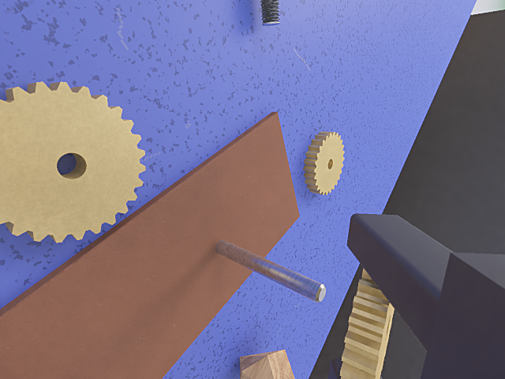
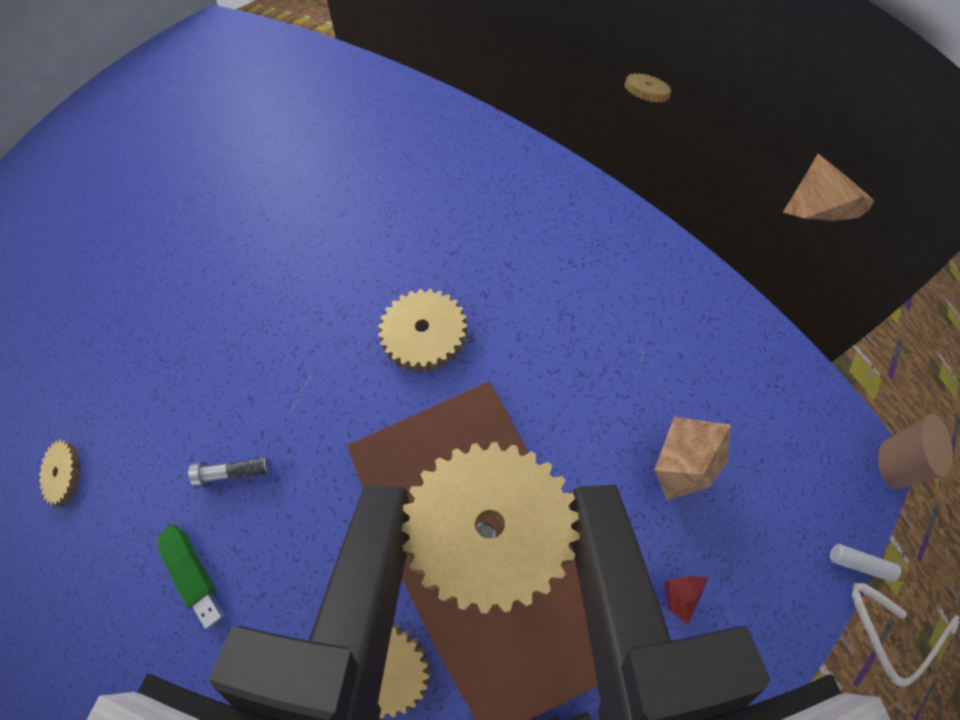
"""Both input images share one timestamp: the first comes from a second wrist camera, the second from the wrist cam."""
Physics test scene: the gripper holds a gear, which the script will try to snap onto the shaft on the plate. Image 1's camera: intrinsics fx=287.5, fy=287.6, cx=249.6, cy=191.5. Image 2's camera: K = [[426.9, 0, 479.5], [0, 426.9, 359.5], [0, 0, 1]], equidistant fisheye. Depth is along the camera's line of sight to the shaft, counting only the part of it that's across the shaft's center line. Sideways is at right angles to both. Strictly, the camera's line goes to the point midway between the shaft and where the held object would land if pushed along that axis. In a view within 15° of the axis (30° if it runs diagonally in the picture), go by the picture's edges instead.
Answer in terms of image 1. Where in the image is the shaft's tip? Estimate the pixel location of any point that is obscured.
(322, 294)

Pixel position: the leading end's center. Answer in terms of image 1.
(360, 317)

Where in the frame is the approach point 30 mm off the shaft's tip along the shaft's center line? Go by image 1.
(423, 341)

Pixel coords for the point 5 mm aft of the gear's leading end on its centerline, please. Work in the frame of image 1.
(377, 323)

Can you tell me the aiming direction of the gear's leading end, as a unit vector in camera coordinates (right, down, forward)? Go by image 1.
[-0.84, -0.15, 0.52]

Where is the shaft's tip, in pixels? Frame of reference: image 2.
(484, 533)

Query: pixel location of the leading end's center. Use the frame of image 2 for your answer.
(490, 530)

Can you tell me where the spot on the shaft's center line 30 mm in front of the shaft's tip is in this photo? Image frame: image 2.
(482, 526)

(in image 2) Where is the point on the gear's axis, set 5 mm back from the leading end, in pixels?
(490, 526)

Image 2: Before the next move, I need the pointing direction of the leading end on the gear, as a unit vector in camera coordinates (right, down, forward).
[0.04, 0.57, 0.82]

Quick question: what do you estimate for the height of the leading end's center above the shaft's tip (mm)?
13.0 mm

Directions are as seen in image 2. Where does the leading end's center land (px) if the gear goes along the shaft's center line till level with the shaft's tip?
(490, 533)

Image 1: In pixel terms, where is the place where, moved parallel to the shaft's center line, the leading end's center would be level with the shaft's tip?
(321, 299)

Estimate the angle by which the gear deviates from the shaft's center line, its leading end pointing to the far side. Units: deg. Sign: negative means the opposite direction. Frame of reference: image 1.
-7

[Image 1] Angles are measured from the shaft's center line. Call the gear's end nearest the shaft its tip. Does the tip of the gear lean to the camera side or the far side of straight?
It leans to the camera side, by 7°.

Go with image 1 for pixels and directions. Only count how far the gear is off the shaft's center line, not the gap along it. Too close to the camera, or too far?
Too far.

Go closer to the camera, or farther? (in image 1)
Closer.
